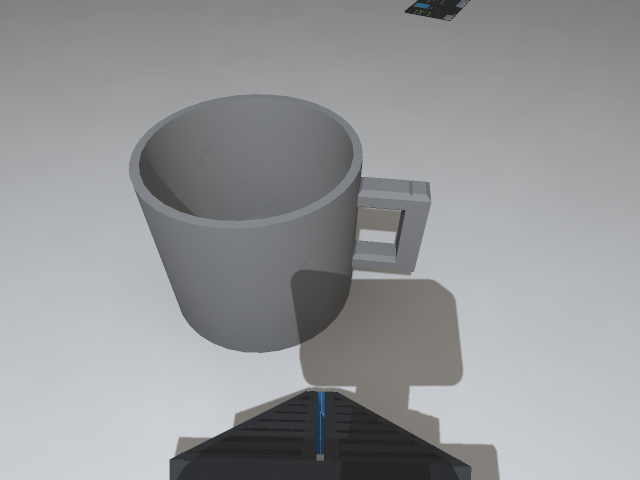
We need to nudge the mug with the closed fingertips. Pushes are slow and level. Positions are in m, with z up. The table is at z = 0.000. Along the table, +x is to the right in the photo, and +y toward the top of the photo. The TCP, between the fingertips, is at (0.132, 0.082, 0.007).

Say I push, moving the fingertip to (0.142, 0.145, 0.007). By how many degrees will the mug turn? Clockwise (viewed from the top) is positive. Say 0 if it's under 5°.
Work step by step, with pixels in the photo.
The push goes from (321, 410) to (340, 281).
In the photo, it goes mostly up.
The center of mass is at (271, 233). Projected to the push's height, it's at (275, 267).
The push's line passes right of the center of mass.
Pushing up, right of the center of mass, turns it counterclockwise.
Answer: -24

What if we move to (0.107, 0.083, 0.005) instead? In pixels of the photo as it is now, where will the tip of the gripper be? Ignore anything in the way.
(255, 410)
